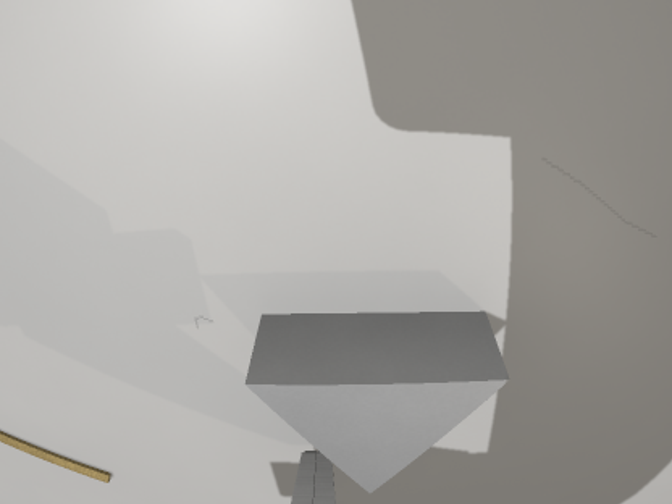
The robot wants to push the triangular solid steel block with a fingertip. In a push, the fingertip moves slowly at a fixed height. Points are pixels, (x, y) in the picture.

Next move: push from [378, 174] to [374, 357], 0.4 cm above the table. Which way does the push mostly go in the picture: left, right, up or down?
down

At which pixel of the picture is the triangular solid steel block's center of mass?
[373, 392]

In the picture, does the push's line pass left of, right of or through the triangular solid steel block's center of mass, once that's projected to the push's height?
Through it

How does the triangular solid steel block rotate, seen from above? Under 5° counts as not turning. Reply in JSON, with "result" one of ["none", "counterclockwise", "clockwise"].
{"result": "none"}
